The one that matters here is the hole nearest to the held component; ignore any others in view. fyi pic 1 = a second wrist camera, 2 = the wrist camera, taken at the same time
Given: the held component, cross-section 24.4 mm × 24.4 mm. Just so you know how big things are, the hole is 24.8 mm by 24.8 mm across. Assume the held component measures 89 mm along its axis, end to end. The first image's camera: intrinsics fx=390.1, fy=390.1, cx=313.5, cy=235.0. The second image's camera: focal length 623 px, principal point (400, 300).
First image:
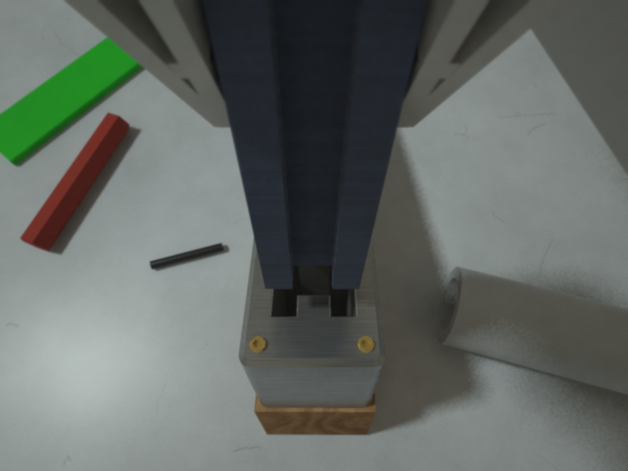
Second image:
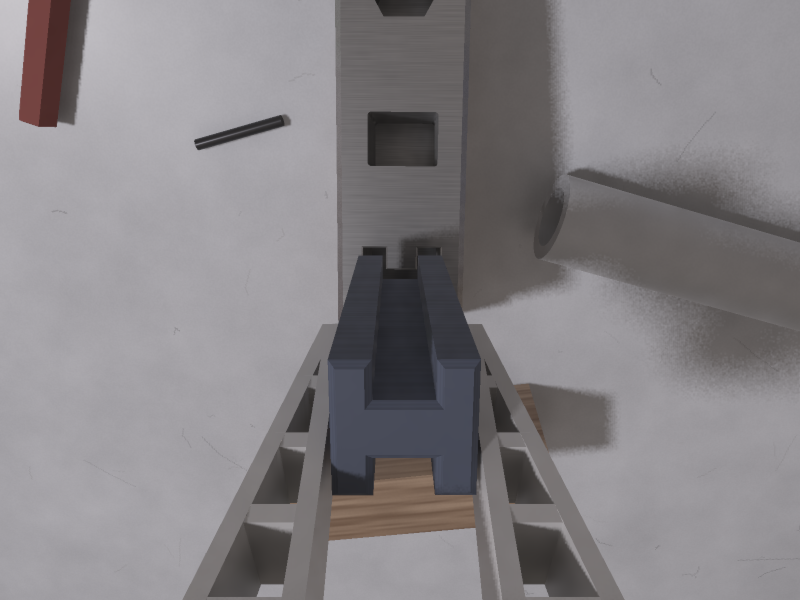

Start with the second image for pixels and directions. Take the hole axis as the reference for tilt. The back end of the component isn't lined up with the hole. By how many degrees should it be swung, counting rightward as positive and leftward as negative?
-2°
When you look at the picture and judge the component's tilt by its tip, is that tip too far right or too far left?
The tip is too far left.
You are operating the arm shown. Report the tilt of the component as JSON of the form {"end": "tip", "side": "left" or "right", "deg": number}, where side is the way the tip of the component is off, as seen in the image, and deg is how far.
{"end": "tip", "side": "left", "deg": 2}
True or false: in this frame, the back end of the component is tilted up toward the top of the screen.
False
